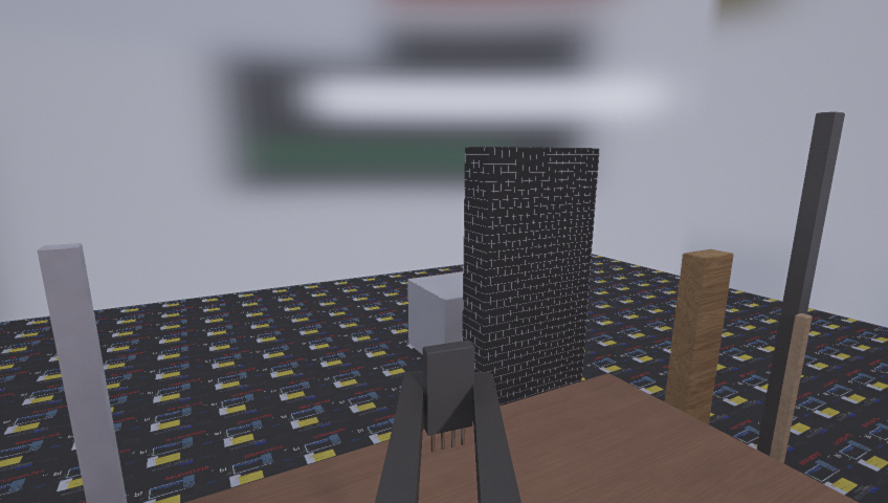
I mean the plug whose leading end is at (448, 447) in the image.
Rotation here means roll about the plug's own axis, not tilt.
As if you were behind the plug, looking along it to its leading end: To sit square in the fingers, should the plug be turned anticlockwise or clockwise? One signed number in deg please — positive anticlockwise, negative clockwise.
-19.2
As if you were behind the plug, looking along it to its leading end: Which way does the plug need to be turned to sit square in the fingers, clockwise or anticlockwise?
Clockwise
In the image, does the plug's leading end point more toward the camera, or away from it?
Away
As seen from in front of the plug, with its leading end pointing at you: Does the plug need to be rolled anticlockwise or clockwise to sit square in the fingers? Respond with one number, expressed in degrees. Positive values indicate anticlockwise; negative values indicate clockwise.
+19.2
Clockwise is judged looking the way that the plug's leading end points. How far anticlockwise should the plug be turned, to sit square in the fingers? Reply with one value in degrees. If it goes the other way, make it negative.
-19.2
